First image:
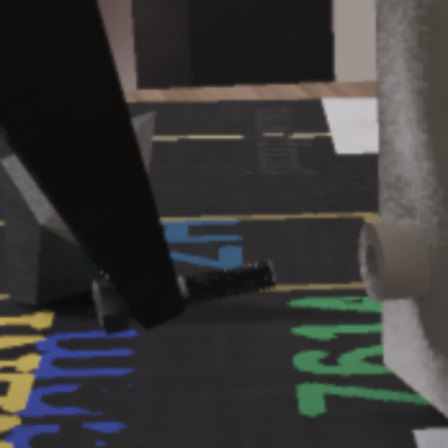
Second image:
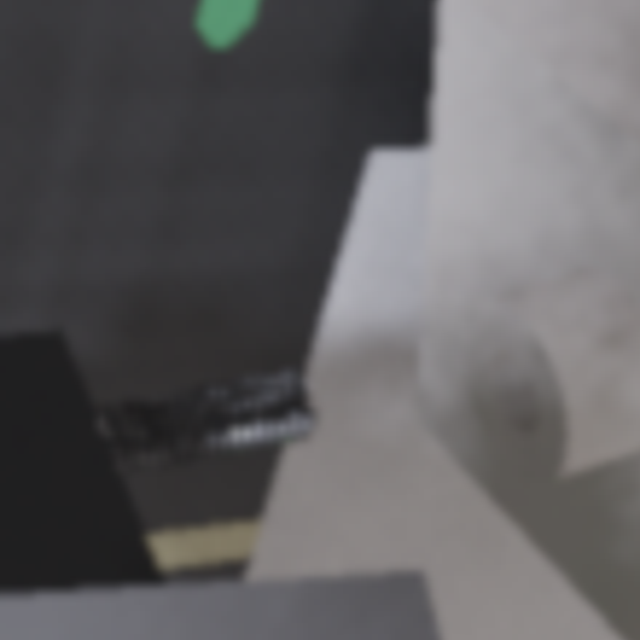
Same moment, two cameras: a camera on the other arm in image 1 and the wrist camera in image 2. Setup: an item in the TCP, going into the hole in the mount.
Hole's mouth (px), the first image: x=371, y=262
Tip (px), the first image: x=271, y=273
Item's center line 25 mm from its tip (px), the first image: x=117, y=304
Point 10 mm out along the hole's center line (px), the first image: x=312, y=268
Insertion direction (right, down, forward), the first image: [0.91, -0.14, 0.38]
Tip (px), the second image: x=302, y=403
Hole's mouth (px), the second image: x=513, y=391
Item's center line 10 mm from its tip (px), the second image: x=159, y=430
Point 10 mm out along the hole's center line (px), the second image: x=385, y=435
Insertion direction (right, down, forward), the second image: [0.92, -0.29, 0.27]
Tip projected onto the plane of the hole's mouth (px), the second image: x=506, y=335
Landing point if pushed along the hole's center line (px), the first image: x=364, y=264

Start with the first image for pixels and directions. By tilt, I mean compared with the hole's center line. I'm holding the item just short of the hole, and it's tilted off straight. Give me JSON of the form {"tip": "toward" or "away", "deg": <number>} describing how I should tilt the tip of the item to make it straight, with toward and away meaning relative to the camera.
{"tip": "away", "deg": 5.4}

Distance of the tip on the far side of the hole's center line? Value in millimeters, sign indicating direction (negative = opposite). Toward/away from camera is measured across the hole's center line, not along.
4.2

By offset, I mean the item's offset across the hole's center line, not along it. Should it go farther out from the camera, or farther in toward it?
Farther in toward the camera, 4.2 mm.

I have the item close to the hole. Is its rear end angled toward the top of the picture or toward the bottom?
Bottom

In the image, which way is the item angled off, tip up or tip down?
Tip up
